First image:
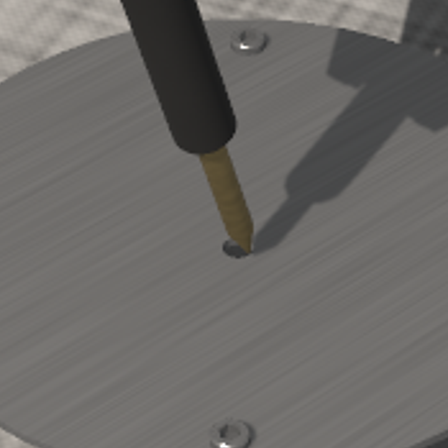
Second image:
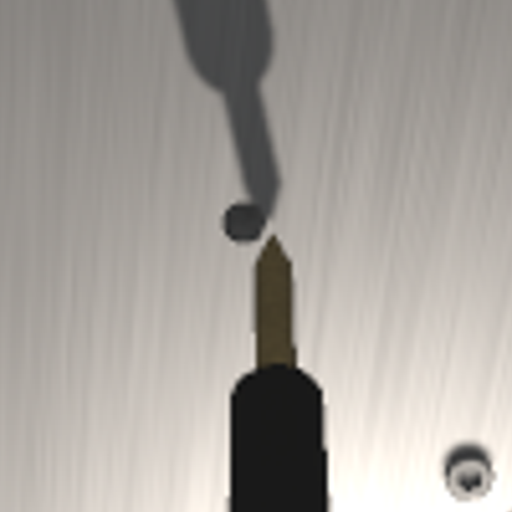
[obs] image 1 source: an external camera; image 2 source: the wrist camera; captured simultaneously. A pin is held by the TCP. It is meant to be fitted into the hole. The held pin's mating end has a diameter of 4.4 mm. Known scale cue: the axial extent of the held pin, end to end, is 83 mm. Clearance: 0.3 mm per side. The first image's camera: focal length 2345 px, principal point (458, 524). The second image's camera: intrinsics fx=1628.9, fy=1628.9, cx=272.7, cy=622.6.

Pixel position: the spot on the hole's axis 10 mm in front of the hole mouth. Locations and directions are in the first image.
(236, 199)
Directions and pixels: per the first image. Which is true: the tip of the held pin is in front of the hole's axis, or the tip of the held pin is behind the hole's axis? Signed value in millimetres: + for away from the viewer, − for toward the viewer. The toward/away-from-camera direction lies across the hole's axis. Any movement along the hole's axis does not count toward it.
-3.1
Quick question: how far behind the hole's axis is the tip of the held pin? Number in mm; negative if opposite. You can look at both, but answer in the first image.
-3.1
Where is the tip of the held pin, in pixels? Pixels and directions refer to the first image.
(248, 251)
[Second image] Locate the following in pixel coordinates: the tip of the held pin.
(272, 236)
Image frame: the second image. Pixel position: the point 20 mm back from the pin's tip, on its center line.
(275, 338)
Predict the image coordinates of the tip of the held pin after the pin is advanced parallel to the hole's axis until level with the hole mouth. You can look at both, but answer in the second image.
(272, 232)
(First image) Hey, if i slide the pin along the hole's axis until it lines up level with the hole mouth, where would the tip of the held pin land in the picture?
(249, 260)
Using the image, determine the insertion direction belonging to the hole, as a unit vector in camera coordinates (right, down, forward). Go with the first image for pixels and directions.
[-0.04, 0.67, 0.74]
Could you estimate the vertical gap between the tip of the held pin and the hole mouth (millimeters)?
1.8 mm
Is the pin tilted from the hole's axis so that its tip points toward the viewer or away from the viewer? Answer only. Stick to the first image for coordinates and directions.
Away
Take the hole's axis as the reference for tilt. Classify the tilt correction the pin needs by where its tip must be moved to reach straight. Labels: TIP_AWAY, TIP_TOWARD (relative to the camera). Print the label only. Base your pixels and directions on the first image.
TIP_TOWARD
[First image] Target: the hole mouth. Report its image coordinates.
(238, 247)
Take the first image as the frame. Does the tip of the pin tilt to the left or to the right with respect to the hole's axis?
Right
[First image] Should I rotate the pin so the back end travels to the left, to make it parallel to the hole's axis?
No
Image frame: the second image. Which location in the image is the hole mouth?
(244, 222)
